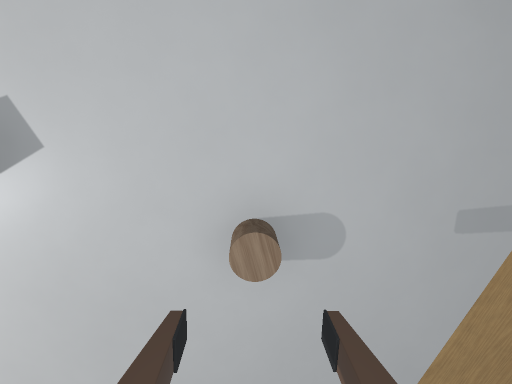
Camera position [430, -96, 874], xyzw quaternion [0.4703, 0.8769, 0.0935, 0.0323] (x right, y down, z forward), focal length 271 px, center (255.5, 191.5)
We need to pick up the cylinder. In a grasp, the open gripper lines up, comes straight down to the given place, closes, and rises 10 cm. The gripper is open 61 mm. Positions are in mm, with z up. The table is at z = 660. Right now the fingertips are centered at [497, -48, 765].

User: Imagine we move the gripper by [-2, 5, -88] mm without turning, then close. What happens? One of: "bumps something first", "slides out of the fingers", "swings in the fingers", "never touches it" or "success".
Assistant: success
